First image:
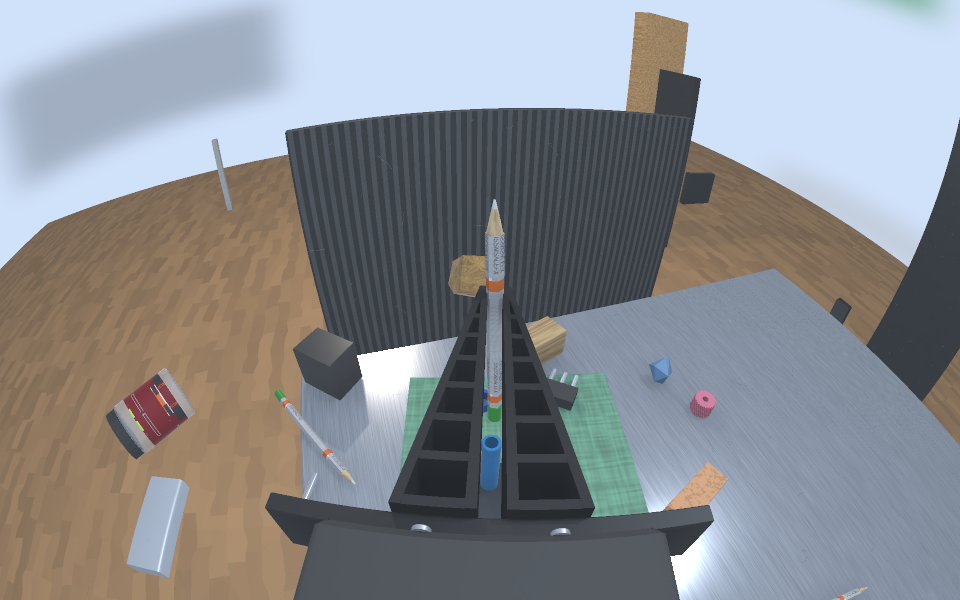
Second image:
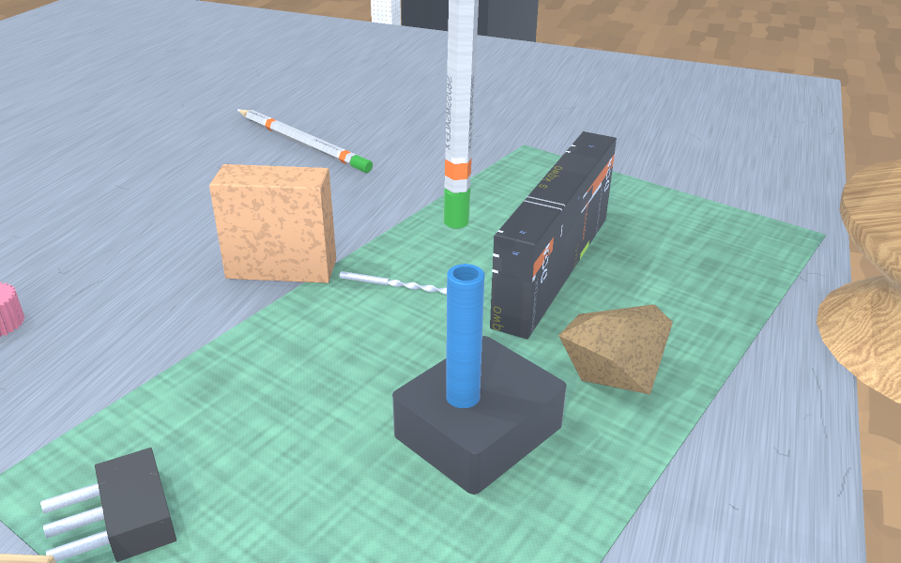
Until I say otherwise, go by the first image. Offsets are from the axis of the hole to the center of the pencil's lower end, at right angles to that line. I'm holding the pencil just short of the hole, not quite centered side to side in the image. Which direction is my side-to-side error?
Rightward.
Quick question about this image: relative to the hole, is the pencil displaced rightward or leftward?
It's displaced rightward.
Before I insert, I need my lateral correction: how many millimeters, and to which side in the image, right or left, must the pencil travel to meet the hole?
0.9 mm, left
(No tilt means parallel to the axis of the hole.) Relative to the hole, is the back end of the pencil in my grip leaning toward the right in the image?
No
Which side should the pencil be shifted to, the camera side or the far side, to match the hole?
The camera side, 4.5 mm.
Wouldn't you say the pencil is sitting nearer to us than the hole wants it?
No
